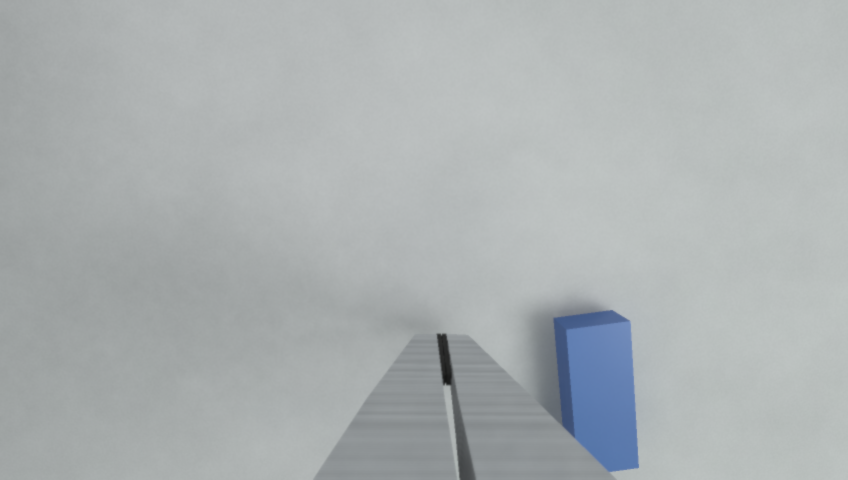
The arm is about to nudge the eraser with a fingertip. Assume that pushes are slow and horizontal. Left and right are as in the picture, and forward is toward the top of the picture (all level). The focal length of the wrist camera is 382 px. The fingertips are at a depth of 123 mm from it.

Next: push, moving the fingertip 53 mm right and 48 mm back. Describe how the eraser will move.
It slides, and turns counterclockwise by about 25° (seen from above).

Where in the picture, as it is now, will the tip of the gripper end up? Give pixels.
(595, 470)

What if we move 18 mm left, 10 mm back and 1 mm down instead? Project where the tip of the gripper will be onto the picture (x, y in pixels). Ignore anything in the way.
(384, 367)

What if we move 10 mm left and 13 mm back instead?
(410, 376)
